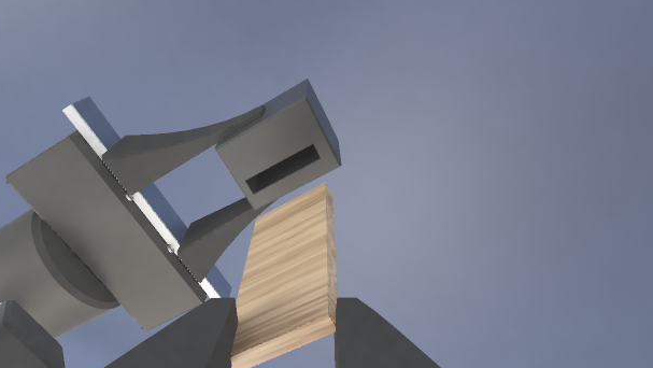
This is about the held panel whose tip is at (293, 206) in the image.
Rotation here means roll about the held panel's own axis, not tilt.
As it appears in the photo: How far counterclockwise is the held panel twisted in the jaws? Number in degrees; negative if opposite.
29
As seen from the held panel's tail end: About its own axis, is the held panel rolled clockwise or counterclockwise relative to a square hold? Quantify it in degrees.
counterclockwise, 29°
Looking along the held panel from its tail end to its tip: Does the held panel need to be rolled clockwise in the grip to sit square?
yes
